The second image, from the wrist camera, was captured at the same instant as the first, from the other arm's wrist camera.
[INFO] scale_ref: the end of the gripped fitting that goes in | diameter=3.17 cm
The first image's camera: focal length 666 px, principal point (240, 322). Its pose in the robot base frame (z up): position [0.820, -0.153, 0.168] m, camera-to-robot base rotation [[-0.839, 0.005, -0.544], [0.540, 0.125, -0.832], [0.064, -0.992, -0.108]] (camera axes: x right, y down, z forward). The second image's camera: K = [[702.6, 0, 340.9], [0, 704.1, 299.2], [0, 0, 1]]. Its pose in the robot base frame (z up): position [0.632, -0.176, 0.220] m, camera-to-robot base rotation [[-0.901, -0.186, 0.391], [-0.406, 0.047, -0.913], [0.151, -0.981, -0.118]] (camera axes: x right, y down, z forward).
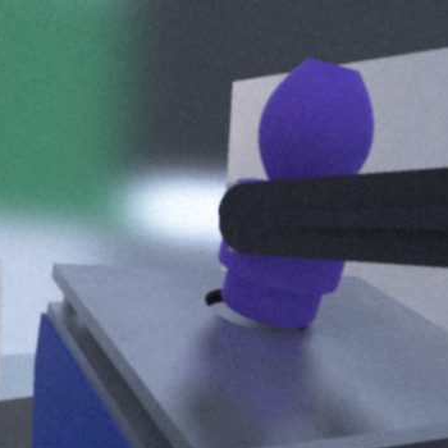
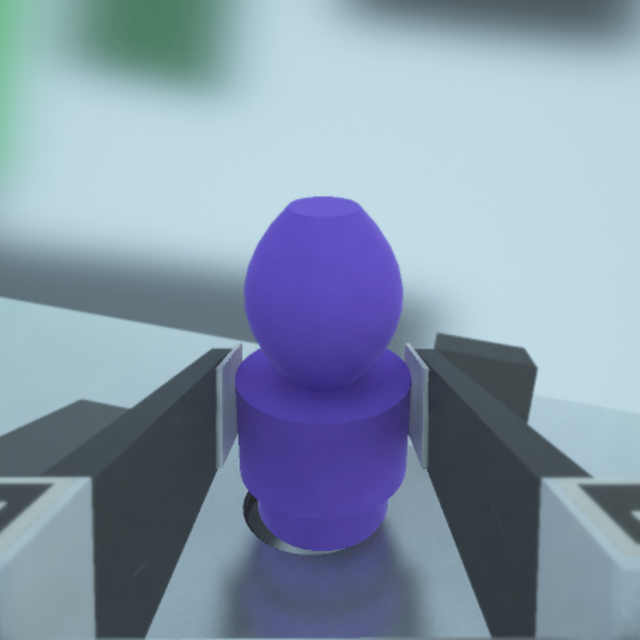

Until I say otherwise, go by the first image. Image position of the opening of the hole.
(256, 309)

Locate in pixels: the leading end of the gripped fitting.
(267, 307)

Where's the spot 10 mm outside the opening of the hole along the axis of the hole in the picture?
(264, 281)

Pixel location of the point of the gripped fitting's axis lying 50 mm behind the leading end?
(309, 155)

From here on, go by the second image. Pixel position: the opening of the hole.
(312, 503)

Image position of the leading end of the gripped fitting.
(323, 506)

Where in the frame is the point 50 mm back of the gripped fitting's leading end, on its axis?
(323, 322)

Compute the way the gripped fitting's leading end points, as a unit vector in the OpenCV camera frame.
[-0.01, 0.91, 0.40]

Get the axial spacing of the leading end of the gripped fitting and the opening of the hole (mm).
1.1 mm

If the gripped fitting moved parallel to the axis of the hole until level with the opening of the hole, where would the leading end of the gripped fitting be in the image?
(323, 510)

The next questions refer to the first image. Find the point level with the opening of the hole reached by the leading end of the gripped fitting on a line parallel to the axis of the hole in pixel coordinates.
(266, 310)

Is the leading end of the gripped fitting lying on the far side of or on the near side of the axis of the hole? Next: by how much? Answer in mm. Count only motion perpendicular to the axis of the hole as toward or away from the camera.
Far side, 1.3 mm

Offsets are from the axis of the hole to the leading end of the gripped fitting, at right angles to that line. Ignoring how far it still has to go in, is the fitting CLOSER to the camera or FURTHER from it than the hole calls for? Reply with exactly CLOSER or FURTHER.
FURTHER

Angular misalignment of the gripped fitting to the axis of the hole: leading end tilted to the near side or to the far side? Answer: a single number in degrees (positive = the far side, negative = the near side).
0

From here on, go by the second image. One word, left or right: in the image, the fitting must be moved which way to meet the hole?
left

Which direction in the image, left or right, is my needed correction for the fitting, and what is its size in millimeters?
Left, 2.5 mm
